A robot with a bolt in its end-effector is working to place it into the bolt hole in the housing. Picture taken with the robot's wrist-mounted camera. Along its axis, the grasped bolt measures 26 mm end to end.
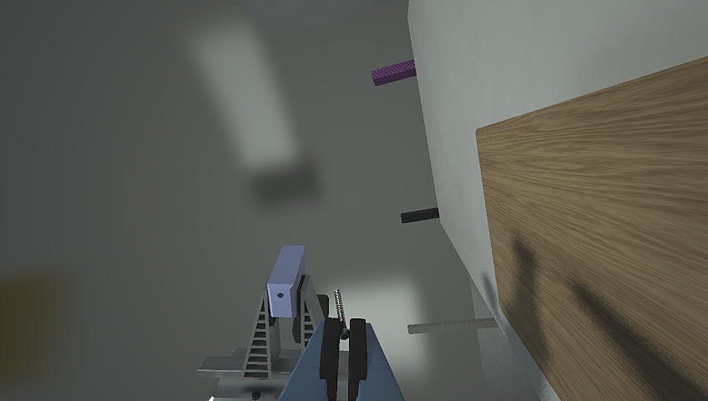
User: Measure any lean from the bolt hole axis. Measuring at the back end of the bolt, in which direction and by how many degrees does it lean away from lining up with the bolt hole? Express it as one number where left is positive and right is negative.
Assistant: -10°
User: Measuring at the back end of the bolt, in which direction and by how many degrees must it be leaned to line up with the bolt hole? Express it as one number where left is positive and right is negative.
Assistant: +10°
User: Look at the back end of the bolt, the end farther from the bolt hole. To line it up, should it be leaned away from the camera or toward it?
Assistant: Away
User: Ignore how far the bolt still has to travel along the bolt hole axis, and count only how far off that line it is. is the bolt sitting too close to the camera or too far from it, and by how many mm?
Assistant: too close to the camera, 14.3 mm
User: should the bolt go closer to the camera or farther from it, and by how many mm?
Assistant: farther from the camera, 14.3 mm
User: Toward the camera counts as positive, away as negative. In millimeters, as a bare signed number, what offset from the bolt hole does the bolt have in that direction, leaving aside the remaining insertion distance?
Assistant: 14.3
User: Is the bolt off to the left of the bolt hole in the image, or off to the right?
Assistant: It's off to the right.
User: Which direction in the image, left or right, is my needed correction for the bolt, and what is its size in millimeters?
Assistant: Left, 27.2 mm
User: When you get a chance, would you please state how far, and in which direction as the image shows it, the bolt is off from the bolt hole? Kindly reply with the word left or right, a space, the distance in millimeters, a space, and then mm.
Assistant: right 27.2 mm
